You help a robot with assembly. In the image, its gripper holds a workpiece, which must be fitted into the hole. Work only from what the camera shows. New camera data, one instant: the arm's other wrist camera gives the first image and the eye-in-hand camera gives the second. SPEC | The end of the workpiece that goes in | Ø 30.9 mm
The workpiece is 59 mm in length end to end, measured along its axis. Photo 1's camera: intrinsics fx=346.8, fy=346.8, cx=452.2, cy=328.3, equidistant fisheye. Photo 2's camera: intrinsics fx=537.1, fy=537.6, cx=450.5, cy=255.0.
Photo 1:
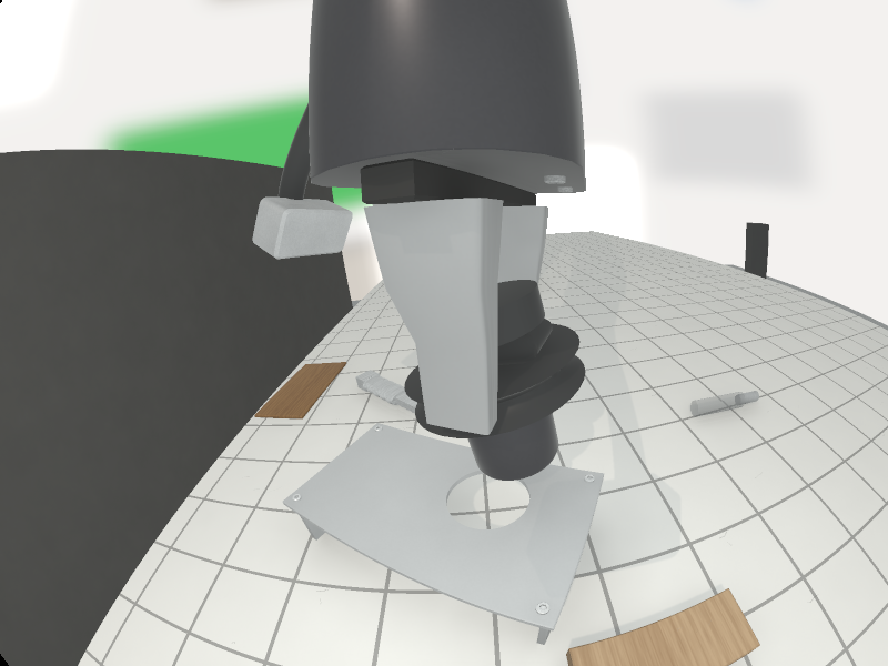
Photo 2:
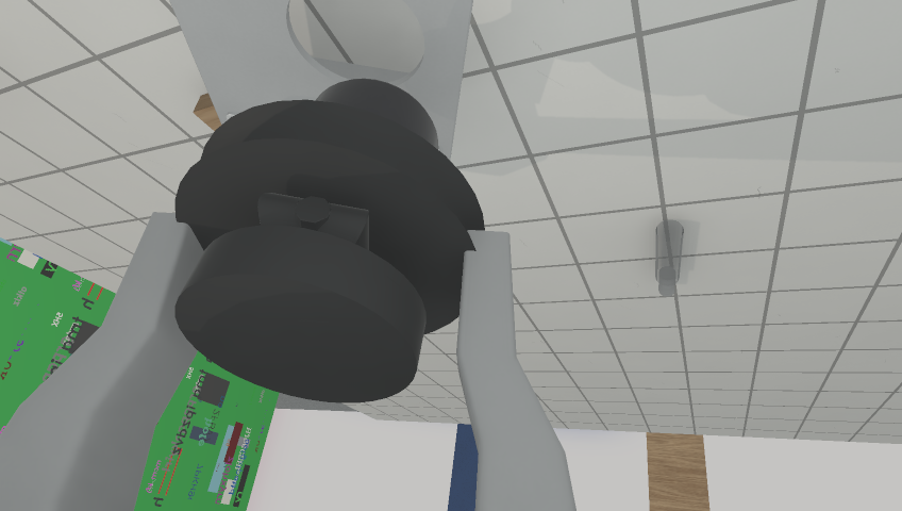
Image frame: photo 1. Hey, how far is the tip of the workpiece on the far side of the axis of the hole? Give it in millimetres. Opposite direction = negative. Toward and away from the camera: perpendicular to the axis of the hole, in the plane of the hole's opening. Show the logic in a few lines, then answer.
Photo 1: tip at (517, 453), hole at (487, 497)
Photo 2: tip at (375, 133), hole at (356, 37)
Let g be the gap along the axis, d the offset away from photo 1's camera, and s the offset to the right in photo 1
s ≈ 12.4 mm
In photo 1 it looks 14.9 mm out along the axis: 0.67 g + 0.74 d - 0.05 s = 14.9
In photo 2 it looks 18.5 mm out along the axis: 0.68 g - 0.49 d + 0.55 s = 18.5
Solving: g = 19.5 mm, d = 3.3 mm
Final answer: 3.3
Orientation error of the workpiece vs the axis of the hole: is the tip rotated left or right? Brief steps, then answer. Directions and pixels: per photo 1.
Tip at (517, 453)
20 mm back along its center line: (505, 408)
If it were straight, that would be at (516, 408)
The difference has a component of 11.0 px left
At about 2.94 px/mm, that's 11.0 / 2.94 = 3.7 mm
Its tail end leans asin(3.7 / 20) = 11° that way, so its tip points right
Final answer: right
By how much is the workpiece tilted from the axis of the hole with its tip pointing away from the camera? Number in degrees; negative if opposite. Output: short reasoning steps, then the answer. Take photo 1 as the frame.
If it were straight, the workpiece would be seen about 49° from end-on
It's seen about 53° from end-on
Its tail end leans 53 - 49 = 4° away from the camera, so its tip points towards the camera
Final answer: -4
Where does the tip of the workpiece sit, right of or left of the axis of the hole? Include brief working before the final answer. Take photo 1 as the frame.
Tip at (517, 453), hole at (487, 497)
Gap along the axis ≈ 19.6 mm
Pushed straight in, it lands at (518, 489)
Its miss has a component of 31.3 px right
Scale that way ≈ 2.52 px/mm
Offset = 31.3 / 2.52 = 12.4 mm
Final answer: right
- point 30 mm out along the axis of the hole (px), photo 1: (482, 439)
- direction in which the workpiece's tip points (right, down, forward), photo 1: [0.30, 0.92, 0.25]
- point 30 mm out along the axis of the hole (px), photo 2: (326, 133)
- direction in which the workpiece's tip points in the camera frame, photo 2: [0.13, -0.76, 0.64]
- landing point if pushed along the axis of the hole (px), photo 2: (390, 74)
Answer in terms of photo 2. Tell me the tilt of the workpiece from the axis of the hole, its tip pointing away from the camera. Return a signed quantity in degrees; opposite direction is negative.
11
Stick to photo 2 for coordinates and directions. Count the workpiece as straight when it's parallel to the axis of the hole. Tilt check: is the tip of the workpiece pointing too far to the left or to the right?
right
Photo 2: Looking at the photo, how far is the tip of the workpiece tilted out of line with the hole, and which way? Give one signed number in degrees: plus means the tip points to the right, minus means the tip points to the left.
4°
